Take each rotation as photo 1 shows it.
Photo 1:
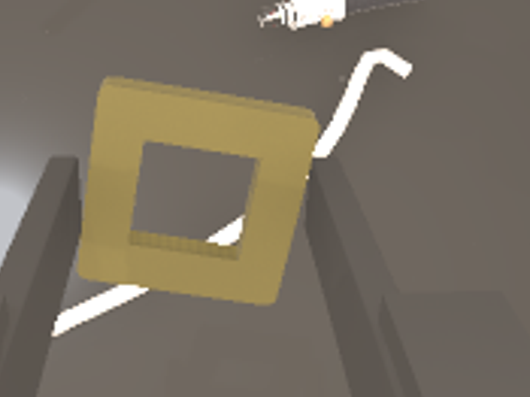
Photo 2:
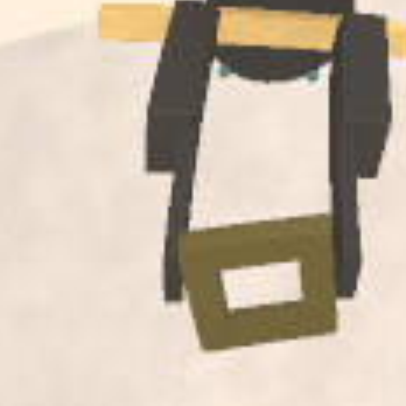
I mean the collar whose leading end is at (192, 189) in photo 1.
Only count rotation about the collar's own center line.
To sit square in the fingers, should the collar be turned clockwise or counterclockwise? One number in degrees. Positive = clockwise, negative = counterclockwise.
-9.7

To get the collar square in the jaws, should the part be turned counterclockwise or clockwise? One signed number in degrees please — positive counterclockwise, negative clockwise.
+9.7
